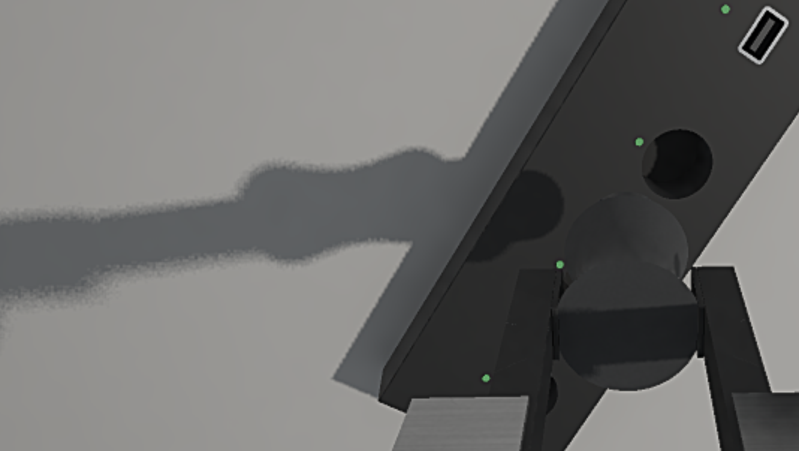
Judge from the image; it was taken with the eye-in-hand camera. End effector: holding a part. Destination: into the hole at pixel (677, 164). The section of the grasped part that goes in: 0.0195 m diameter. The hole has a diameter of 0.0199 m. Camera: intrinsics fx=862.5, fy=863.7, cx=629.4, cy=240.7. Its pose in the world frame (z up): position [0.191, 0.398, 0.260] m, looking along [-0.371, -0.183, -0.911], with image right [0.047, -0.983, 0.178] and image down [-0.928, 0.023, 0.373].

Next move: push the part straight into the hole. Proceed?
No. Tilt the part's back end 9° right, pivoting on its leading end. Move the part 18.8 mm right and 7.3 mm up in the image. Then guide it straight in.
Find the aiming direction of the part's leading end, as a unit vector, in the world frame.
[0.02, -0.16, -0.99]
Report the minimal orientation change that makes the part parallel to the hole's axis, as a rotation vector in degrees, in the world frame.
[9, 1, 0]
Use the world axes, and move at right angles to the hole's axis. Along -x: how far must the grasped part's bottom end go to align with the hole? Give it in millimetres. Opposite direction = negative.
-8.2
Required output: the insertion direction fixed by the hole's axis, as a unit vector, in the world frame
[0.00, 0.00, -1.00]
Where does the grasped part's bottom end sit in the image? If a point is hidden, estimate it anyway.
[625, 227]
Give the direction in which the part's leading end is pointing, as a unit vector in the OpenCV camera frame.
[-0.01, -0.39, 0.92]
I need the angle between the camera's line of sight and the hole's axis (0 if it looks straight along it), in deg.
22°
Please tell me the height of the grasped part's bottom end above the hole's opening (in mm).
25.3 mm
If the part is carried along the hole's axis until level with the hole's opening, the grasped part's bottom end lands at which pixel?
[609, 194]
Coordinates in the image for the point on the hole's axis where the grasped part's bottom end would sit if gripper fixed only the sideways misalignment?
[700, 194]
